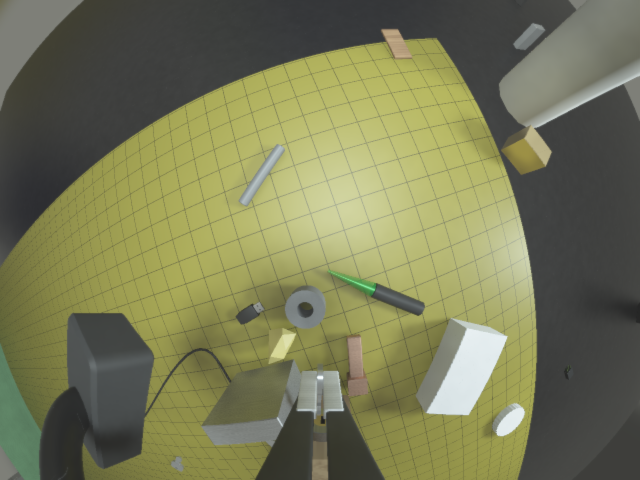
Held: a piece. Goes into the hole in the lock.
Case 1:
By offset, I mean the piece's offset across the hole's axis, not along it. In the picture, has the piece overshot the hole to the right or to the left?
It has overshot to the left.

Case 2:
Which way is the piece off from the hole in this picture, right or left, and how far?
Left, 3 mm

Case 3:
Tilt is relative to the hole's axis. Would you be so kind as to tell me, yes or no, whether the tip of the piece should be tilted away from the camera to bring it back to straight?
Yes

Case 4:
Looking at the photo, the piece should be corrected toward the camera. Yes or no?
No

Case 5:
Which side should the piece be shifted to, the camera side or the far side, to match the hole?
The far side, 7 mm.

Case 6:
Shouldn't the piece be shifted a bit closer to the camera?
No
